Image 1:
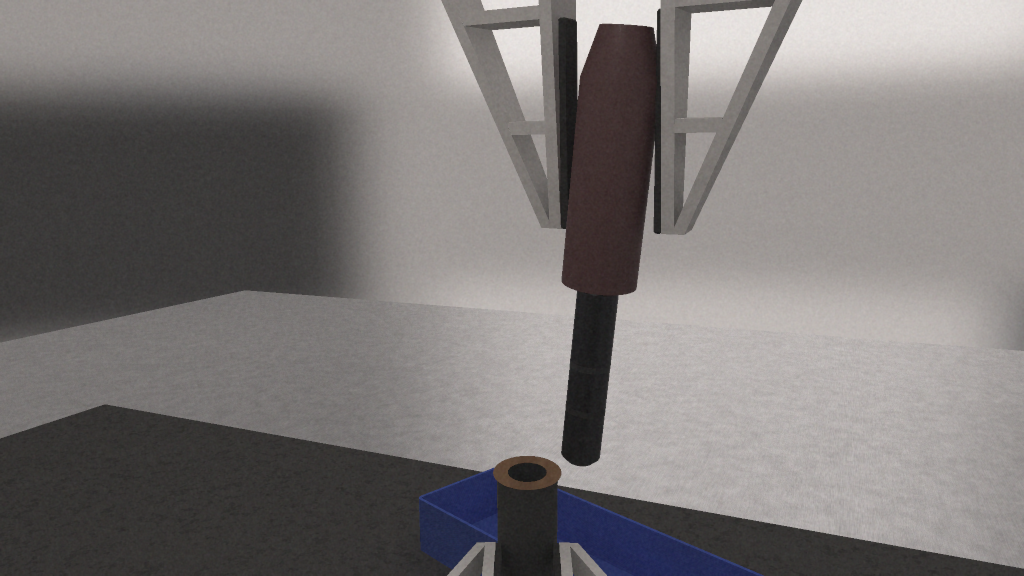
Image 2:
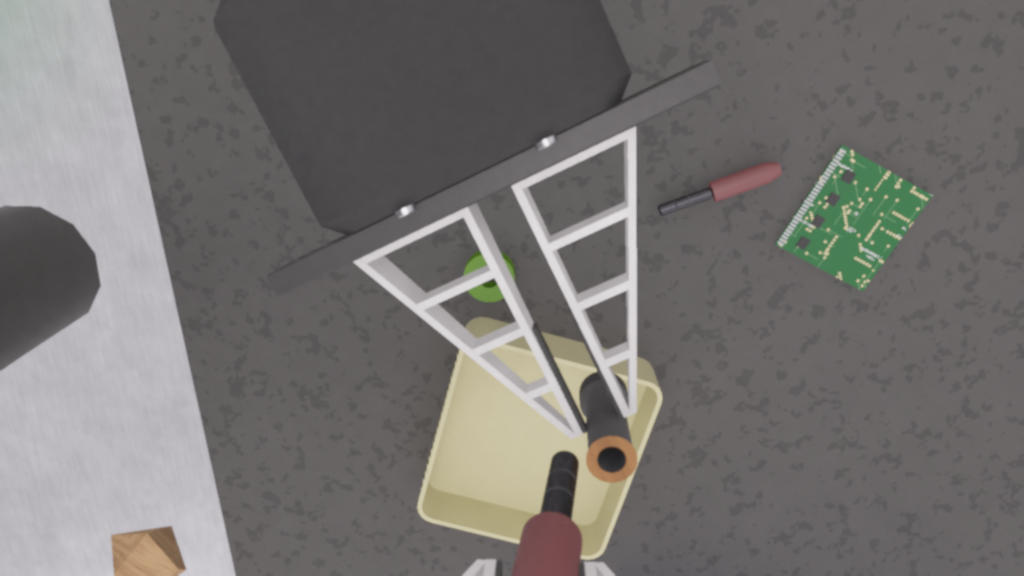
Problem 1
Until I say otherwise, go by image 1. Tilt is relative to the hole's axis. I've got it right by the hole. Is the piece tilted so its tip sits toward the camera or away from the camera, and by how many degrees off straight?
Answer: Tip away from the camera, 2°
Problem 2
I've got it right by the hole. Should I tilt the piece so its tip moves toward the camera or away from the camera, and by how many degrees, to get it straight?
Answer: Tip toward the camera, 2°
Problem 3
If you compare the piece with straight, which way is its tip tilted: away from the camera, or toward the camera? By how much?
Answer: Away from the camera, 2 degrees
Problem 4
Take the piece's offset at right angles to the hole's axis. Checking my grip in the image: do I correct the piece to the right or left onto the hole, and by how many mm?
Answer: Left, 8.9 mm
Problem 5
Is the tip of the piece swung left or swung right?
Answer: It's swung left.
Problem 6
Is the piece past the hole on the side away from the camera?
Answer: No
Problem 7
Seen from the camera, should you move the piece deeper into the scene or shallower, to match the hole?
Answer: Deeper
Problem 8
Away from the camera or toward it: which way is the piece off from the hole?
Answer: toward
